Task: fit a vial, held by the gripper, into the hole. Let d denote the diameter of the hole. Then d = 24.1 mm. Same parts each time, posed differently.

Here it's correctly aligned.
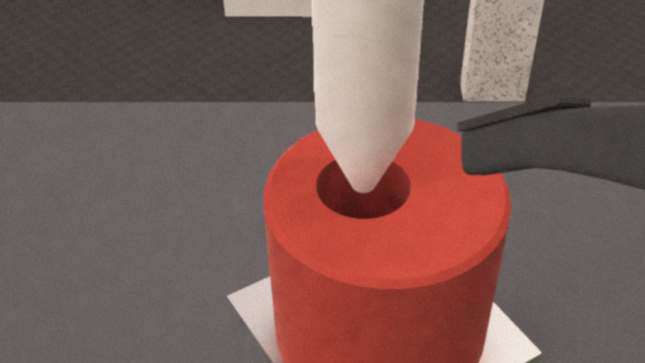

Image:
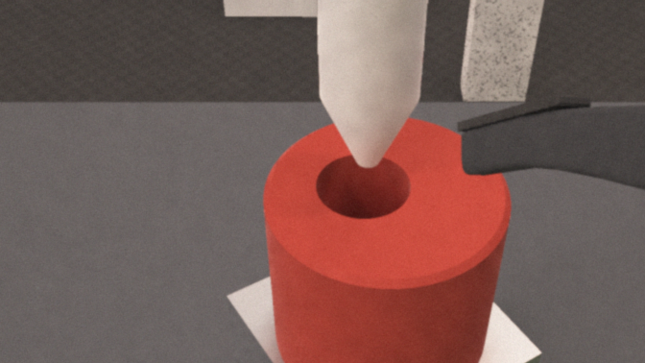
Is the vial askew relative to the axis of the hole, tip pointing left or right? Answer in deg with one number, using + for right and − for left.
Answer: 0
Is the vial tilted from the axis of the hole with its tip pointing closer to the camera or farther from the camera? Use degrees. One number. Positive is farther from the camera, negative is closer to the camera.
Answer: 0
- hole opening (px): (363, 185)

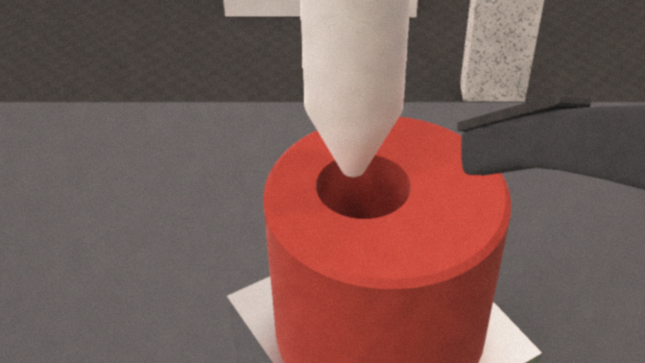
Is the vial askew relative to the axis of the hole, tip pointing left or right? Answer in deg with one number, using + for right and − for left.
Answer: 0
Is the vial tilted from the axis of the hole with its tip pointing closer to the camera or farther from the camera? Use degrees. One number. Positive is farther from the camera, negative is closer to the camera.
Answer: 0
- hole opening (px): (363, 185)

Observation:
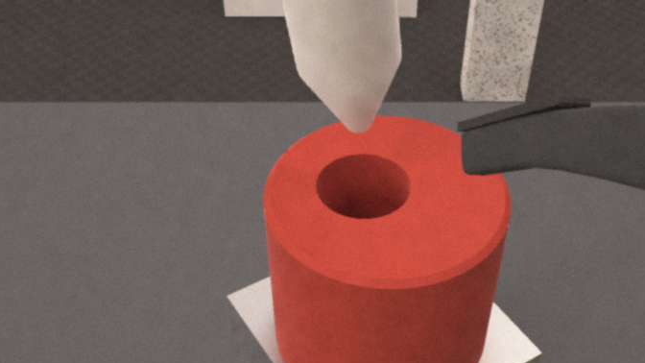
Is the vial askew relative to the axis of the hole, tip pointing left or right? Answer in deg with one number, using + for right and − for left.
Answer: 7
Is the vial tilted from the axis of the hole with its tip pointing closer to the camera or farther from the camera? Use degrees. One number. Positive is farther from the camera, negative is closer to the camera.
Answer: 7
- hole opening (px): (363, 185)

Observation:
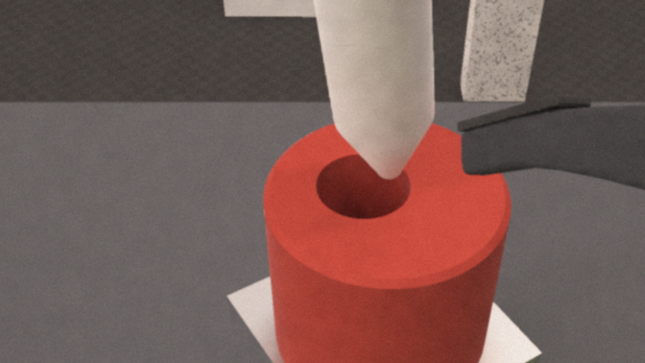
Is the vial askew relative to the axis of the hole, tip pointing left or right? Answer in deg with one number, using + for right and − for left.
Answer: 6
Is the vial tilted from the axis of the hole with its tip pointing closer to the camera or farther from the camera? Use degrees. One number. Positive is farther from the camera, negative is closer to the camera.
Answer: 8
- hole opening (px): (363, 185)

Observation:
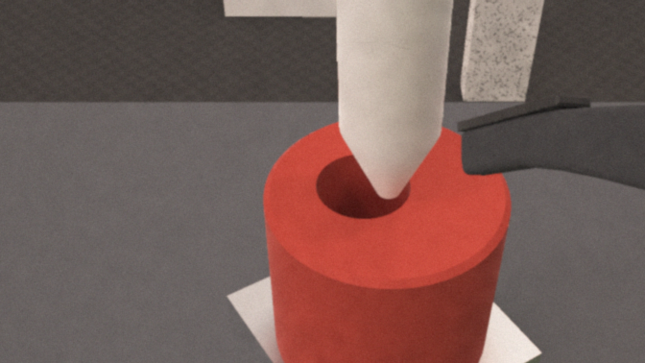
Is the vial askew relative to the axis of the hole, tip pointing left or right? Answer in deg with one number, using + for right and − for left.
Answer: 1
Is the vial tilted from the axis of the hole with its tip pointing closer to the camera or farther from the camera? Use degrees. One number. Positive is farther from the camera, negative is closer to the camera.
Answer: 1
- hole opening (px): (363, 185)

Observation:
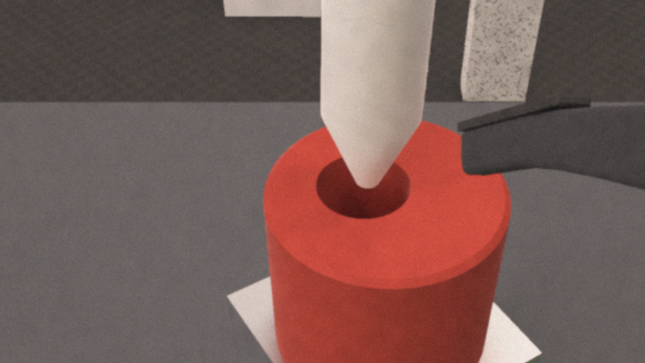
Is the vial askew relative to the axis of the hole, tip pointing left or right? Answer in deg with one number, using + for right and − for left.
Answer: -1
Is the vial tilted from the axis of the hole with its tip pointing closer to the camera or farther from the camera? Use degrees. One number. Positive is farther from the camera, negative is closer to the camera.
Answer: -1
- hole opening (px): (363, 185)

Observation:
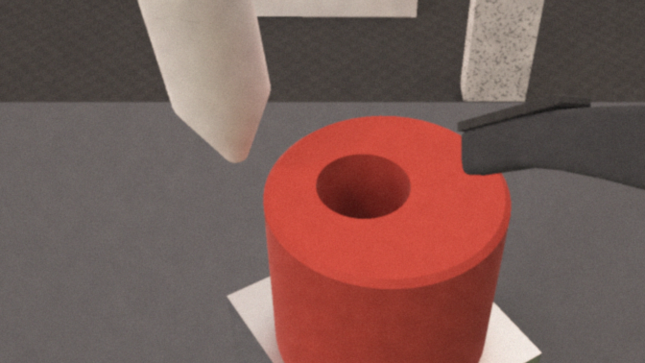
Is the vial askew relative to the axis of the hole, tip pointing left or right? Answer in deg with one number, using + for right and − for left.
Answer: 5
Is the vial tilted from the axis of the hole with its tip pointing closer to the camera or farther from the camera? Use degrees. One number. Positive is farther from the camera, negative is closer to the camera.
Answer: 5
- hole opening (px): (363, 185)
